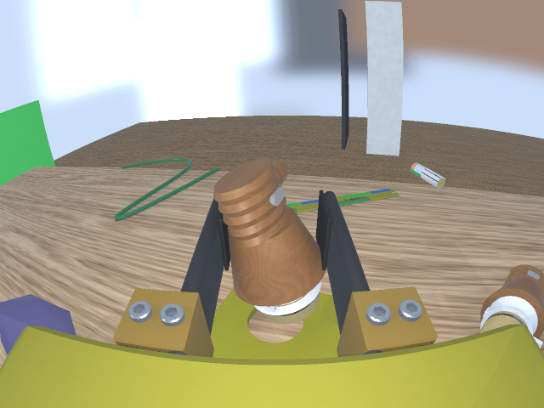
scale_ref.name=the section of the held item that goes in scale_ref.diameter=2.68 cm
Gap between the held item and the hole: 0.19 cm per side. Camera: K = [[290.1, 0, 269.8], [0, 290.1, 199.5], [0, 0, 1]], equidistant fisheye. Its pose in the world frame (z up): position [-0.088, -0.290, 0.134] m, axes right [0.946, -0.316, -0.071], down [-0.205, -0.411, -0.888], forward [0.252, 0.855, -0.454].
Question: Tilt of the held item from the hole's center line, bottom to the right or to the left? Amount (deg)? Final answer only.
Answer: right, 13.0°

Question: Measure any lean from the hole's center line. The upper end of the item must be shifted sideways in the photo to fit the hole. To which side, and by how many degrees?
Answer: Right, 13.0°

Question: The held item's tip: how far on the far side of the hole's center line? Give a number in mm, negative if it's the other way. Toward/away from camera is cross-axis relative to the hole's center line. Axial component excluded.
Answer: -10.5

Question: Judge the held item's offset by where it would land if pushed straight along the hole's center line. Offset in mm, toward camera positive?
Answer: 10.5 mm

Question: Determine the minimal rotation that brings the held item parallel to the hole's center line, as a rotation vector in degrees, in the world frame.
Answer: [7, 12, 0]

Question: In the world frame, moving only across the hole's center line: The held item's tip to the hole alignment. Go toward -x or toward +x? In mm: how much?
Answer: -x, 4.8 mm

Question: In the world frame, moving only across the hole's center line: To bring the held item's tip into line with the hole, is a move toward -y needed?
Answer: no

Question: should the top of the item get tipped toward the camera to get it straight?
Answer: yes

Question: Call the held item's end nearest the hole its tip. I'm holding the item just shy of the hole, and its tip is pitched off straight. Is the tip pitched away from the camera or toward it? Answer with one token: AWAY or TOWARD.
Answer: TOWARD

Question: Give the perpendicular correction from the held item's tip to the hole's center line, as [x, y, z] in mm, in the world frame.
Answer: [-4.8, 12.5, 0.0]
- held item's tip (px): (291, 302)
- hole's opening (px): (275, 320)
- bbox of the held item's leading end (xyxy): [264, 283, 318, 324]
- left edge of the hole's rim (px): (247, 321)
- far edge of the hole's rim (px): (274, 300)
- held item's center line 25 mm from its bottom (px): (275, 261)
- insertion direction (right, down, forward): [0.07, 0.89, 0.45]
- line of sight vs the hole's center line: 39.2°
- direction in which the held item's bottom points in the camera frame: [0.29, 0.87, 0.40]
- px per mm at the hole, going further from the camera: 1.4
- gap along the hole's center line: 24.9 mm
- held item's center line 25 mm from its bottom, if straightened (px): (289, 260)
